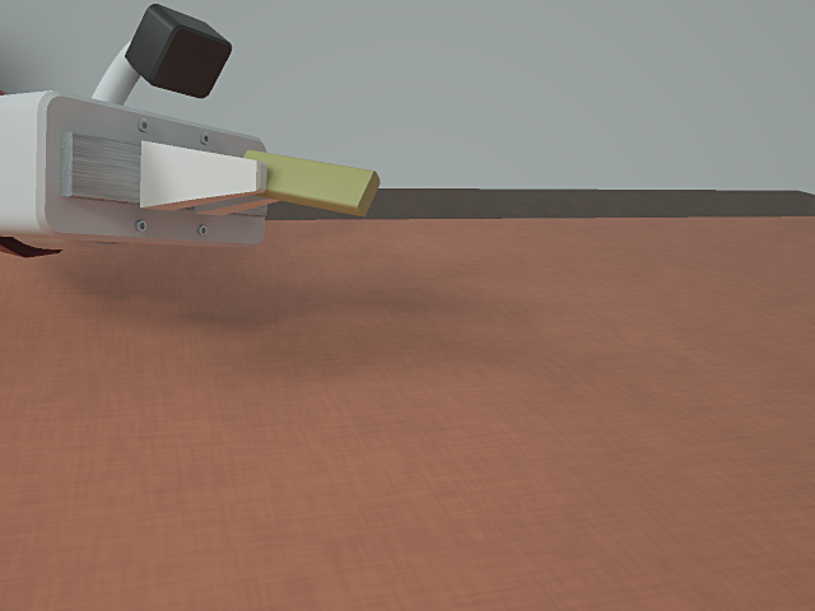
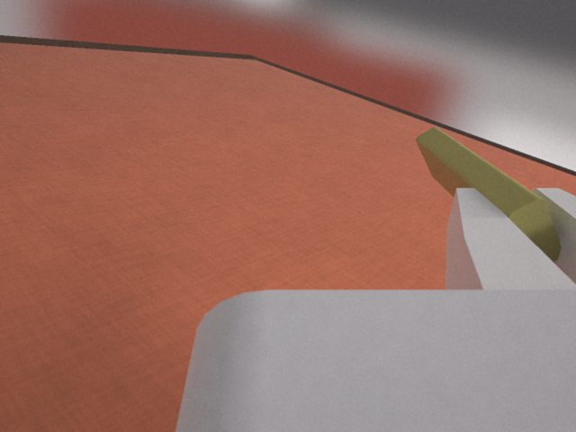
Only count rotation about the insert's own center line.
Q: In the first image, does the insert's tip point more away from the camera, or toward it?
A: Toward
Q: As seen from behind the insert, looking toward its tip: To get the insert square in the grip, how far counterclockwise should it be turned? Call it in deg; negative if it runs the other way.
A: -31
